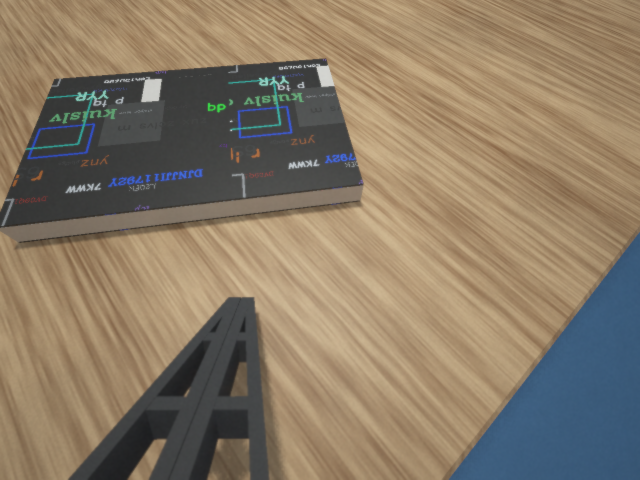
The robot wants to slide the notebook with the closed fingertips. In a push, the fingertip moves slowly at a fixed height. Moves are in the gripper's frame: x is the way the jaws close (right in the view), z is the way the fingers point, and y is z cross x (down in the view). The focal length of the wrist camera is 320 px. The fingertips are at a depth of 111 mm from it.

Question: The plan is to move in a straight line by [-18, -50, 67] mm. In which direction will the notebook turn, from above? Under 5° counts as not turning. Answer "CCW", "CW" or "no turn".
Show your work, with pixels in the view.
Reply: The push goes from [242, 305] to [224, 136].
In the view, it goes mostly up.
The center of mass is at [197, 136].
The push's line passes right of the center of mass.
Pushing up, right of the center of mass, turns it counterclockwise.
Answer: CCW

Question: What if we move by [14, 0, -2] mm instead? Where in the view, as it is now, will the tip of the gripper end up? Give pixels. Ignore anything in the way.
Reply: [283, 309]

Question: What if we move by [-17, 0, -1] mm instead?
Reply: [191, 307]
